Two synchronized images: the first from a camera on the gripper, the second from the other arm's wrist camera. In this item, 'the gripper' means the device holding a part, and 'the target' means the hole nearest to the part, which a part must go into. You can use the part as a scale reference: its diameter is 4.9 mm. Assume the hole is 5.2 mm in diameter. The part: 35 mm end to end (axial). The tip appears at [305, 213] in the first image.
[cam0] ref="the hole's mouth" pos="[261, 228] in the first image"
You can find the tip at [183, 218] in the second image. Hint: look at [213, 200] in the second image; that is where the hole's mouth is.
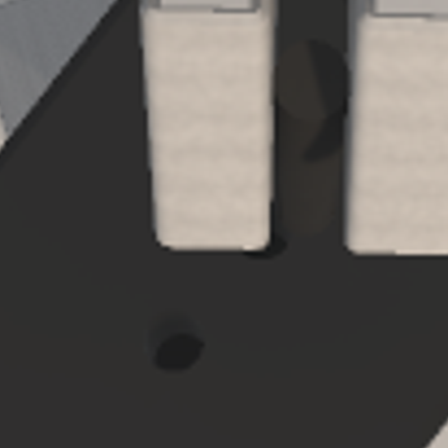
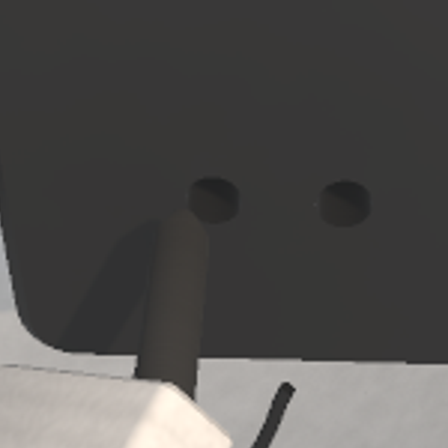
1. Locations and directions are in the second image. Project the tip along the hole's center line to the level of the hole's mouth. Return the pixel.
[187, 173]
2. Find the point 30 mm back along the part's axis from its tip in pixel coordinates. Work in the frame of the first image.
[310, 104]
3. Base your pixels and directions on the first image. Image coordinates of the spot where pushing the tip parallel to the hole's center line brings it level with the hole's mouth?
[304, 229]
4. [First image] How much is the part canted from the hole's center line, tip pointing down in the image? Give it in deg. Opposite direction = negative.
1
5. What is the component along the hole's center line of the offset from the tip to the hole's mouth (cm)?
0.6 cm
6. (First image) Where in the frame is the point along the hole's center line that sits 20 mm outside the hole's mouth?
[256, 170]
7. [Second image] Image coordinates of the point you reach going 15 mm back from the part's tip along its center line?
[169, 341]
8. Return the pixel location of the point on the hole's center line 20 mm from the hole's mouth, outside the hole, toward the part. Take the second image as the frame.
[202, 358]
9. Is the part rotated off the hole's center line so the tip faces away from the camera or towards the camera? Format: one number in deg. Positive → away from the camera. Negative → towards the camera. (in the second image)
0
